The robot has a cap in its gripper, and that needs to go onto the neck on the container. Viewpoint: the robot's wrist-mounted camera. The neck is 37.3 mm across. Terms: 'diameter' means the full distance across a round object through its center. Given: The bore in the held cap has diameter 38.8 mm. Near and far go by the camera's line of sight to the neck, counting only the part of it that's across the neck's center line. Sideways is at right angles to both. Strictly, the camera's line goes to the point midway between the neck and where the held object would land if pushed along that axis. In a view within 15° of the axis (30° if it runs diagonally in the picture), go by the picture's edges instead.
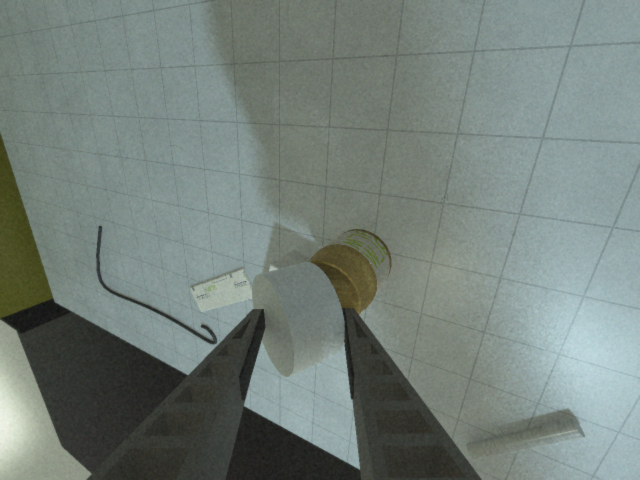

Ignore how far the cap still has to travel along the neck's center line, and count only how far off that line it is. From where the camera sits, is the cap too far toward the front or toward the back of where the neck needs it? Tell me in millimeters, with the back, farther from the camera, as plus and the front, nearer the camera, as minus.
-1.7 mm
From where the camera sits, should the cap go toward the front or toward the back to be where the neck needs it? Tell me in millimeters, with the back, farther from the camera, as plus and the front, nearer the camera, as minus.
+1.7 mm
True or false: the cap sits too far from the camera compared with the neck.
False
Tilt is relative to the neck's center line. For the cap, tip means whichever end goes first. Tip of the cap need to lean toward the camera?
No
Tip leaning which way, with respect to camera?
Toward the camera.
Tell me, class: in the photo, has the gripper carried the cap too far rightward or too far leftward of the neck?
It has carried it too far rightward.
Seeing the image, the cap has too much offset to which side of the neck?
The right
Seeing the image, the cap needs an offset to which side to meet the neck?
The left
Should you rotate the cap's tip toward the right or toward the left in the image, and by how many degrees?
Toward the left, 24°
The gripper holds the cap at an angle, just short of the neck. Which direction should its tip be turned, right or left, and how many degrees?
Left, 24 degrees
